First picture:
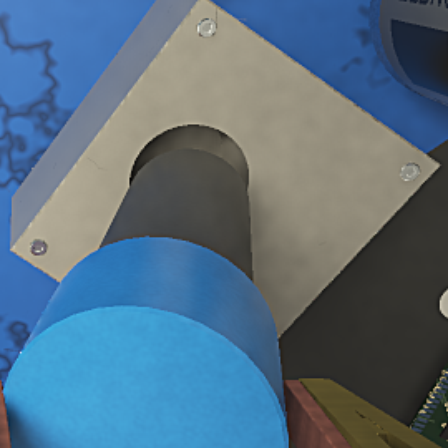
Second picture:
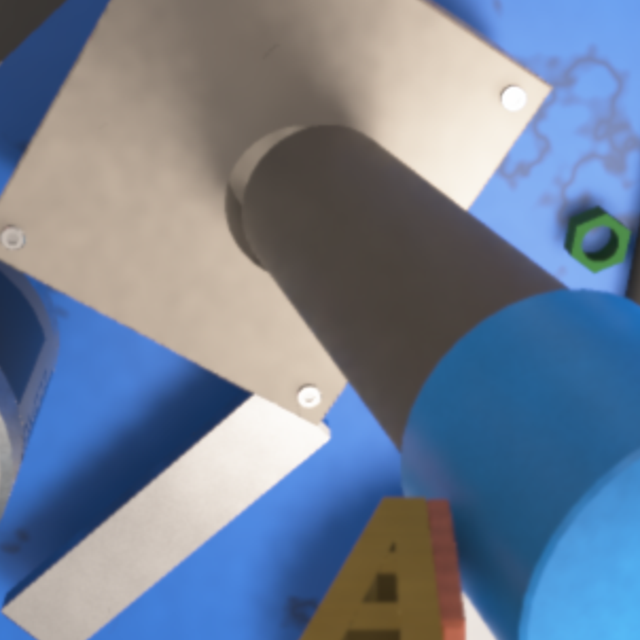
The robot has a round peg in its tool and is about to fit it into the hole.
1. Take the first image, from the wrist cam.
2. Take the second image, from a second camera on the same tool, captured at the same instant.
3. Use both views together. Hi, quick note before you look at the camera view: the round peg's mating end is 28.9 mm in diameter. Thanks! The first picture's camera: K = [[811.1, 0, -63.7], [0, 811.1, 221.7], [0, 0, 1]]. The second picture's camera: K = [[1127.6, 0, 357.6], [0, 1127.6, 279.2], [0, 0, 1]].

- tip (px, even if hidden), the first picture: [187, 204]
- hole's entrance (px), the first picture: [188, 181]
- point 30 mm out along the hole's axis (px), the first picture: [215, 220]
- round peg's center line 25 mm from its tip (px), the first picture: [180, 234]
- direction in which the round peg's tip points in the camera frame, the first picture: [0.33, -0.28, 0.90]
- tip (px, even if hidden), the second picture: [319, 202]
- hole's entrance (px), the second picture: [306, 205]
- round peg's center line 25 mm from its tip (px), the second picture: [367, 251]
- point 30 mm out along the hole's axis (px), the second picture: [316, 261]
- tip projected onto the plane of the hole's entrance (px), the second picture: [315, 187]
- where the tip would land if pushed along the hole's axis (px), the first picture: [180, 193]
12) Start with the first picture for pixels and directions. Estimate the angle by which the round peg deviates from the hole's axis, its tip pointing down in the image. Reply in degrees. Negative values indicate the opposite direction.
2.0
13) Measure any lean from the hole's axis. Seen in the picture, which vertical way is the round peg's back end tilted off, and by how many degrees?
Up, 2.0°
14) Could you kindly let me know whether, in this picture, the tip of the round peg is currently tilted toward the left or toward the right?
The tip is tilted toward the right.
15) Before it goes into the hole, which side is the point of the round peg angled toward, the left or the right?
It's angled toward the right.
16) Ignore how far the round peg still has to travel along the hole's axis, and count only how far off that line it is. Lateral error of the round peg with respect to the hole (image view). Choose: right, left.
Left
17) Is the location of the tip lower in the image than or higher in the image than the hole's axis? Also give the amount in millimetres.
3.2 mm lower
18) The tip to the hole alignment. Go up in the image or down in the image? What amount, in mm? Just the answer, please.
3.2 mm up
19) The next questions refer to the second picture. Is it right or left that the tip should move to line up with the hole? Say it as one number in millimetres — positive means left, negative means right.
2.3
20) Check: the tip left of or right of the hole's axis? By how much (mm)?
2.3 mm right
